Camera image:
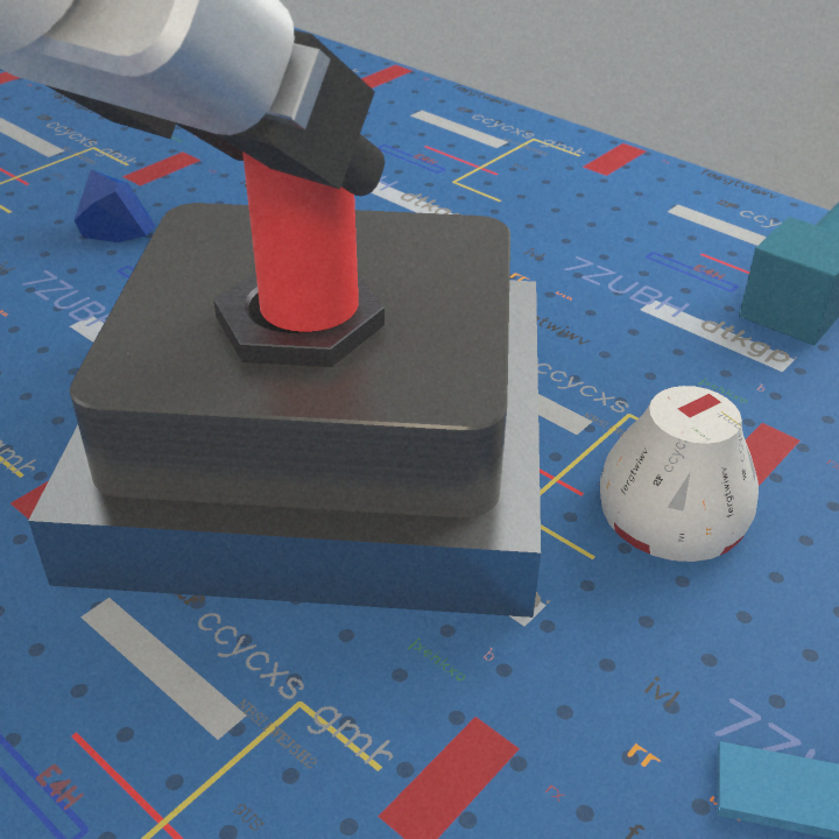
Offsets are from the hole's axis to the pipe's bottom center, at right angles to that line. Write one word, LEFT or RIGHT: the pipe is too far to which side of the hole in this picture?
RIGHT
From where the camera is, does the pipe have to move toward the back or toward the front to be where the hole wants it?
back
